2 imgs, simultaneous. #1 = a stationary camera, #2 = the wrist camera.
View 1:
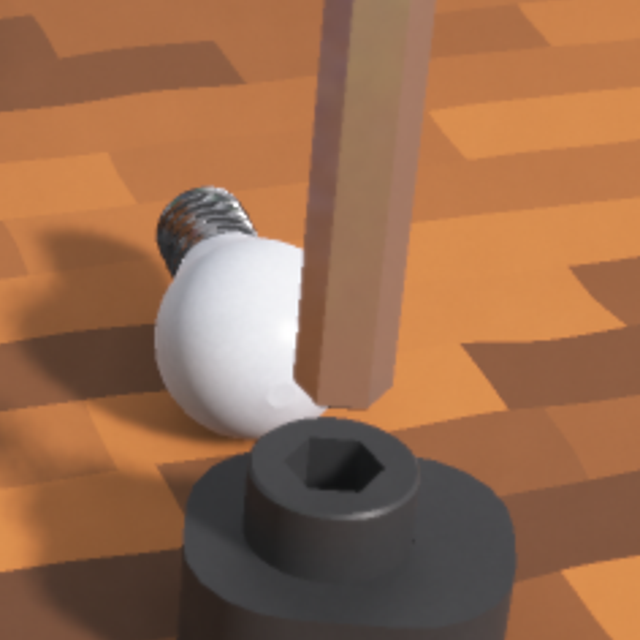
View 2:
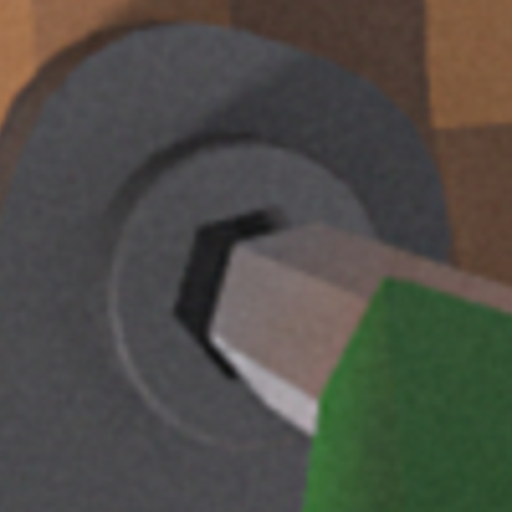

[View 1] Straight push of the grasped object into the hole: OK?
Yes. It's lined up and straight, so push it straight in.
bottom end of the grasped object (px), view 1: (342,387)
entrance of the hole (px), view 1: (334,464)
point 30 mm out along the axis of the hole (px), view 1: (360,204)
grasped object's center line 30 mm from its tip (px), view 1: (368,115)
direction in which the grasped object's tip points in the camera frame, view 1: [-0.01, 0.81, 0.59]
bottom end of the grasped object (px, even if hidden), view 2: (290,311)
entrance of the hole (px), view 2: (253,292)
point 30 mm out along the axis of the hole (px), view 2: (393,363)
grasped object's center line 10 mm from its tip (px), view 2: (336,333)
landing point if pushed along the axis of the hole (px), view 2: (253,292)
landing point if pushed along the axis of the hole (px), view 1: (334,464)

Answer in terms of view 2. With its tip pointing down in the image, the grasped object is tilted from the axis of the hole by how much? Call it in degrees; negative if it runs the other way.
+0.1

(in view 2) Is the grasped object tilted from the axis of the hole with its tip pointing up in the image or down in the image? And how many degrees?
down, 0.1°
